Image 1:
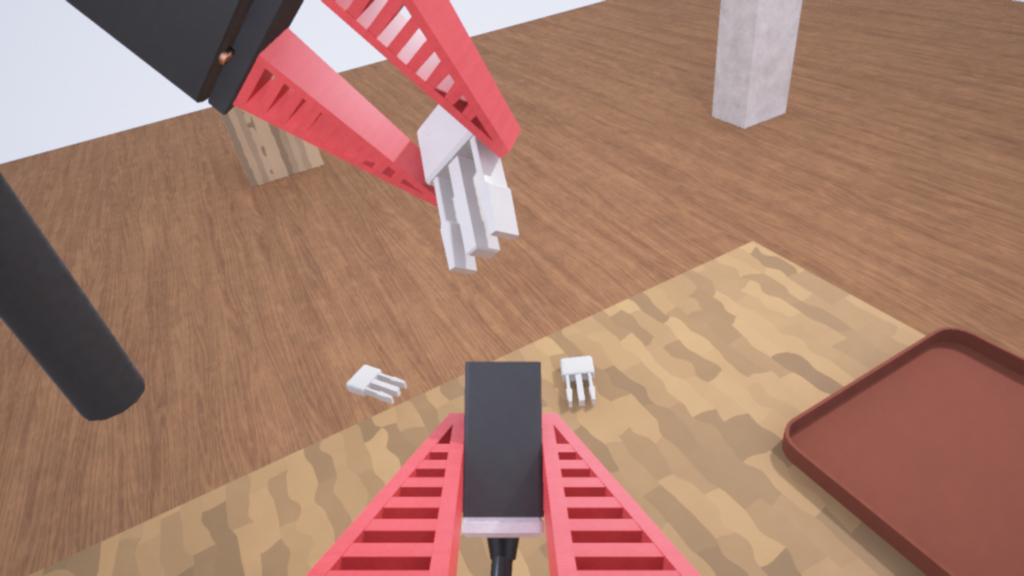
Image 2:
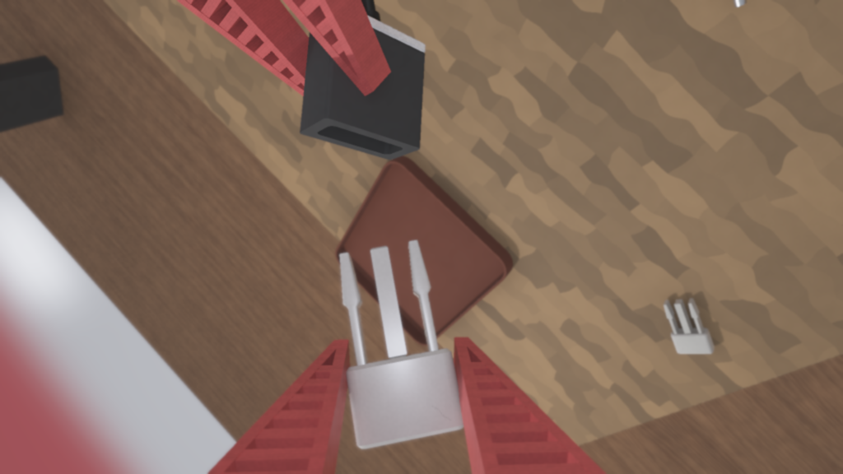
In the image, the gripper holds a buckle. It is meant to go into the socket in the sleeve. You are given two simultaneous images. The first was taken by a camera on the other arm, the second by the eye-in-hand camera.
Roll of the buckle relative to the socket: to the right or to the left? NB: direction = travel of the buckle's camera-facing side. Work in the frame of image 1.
Right
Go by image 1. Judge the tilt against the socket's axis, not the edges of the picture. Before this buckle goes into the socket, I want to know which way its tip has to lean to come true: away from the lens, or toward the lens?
Away from the lens
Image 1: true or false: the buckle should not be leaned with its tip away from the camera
false
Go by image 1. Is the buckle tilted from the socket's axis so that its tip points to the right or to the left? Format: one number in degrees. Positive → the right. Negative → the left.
+11
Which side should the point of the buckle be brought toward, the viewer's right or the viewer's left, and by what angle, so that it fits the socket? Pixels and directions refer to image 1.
The viewer's left, 11°
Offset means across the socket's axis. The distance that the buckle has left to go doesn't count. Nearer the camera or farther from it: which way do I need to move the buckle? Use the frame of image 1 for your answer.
Nearer the camera.
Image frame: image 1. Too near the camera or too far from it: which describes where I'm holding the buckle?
Too far from it.
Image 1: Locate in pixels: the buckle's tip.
(483, 253)
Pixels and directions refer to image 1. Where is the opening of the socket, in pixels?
(503, 372)
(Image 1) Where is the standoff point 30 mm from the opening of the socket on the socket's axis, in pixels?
(503, 251)
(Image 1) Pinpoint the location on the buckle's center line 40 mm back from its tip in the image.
(457, 132)
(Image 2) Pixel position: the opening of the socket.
(361, 141)
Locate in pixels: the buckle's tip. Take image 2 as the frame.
(379, 249)
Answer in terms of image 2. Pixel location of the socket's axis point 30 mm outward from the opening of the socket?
(353, 244)
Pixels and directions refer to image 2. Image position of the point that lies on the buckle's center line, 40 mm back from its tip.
(405, 399)
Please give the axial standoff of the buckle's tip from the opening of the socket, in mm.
31.1 mm
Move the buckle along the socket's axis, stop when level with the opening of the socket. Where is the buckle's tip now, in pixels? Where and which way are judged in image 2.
(386, 141)
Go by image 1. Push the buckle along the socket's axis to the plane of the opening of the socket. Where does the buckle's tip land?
(482, 375)
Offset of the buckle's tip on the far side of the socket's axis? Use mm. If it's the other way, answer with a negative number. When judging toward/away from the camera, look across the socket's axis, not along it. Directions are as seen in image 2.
-1.4
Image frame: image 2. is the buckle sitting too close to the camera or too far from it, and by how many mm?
too close to the camera, 1.4 mm
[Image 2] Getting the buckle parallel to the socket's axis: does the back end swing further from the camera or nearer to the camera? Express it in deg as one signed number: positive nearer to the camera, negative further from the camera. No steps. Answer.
-5
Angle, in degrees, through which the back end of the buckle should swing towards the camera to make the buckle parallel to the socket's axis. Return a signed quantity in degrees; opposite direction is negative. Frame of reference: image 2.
-5
